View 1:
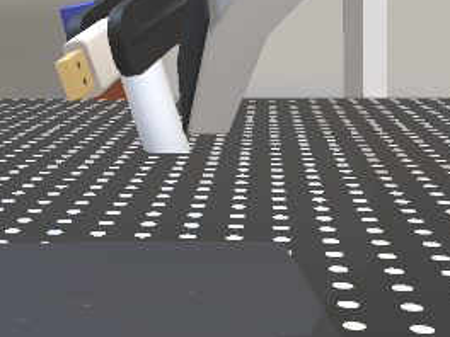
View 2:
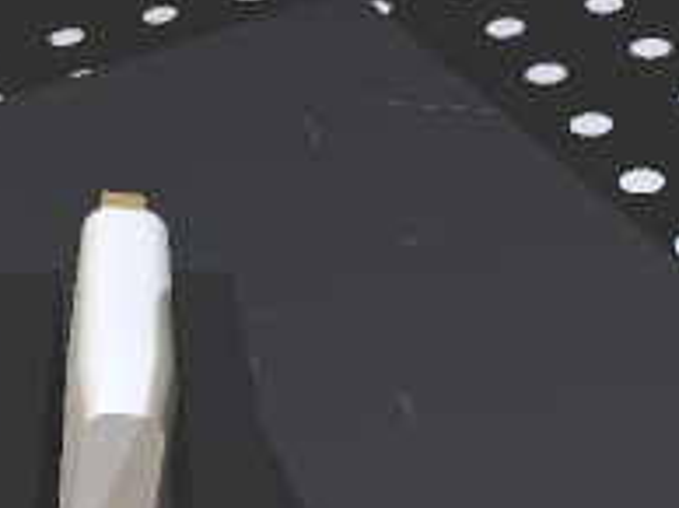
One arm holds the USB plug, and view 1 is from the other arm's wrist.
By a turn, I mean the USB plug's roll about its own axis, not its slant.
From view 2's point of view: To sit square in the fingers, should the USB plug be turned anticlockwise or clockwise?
Anticlockwise
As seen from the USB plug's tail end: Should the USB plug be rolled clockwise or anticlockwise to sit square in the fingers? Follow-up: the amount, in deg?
Anticlockwise, 7°
